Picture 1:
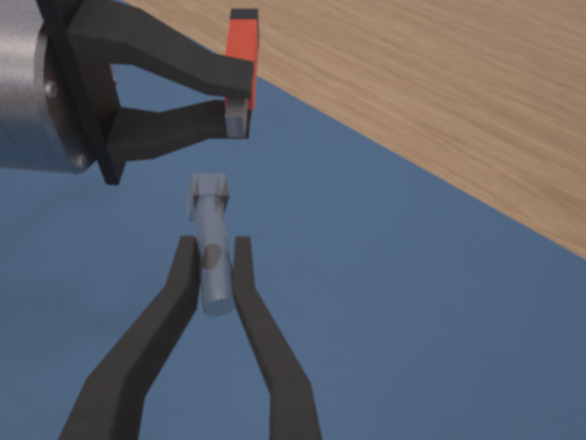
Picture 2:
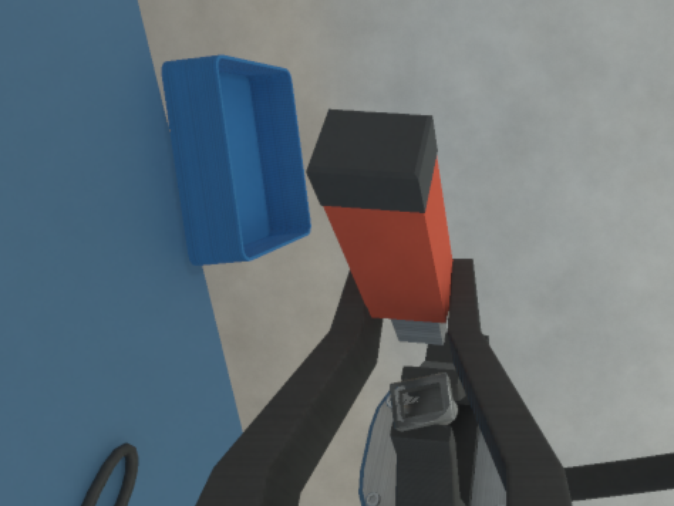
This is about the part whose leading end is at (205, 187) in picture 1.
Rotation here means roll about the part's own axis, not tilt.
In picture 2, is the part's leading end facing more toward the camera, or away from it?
toward

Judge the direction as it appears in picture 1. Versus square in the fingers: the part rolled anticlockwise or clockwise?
clockwise

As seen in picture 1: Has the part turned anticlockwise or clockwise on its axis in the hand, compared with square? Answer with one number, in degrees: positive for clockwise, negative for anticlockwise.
17

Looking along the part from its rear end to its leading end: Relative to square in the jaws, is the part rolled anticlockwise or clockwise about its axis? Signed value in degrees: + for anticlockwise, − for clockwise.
-17
